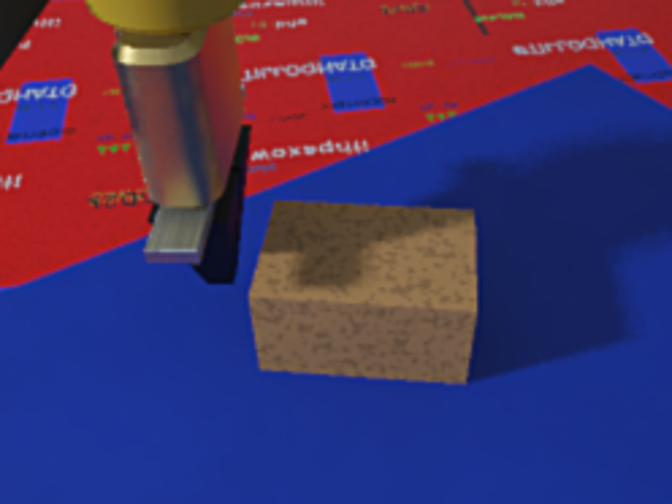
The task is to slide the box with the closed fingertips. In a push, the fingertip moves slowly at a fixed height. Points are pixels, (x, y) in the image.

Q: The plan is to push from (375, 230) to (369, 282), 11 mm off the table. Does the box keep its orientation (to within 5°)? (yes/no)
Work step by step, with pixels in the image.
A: In the image, it goes mostly down.
The center of mass is at (367, 289). Projected to the push's height, it's at (367, 307).
The push's line passes through the center of mass.
Pushing down, through the center of mass, slides it with almost no turn.
Answer: yes
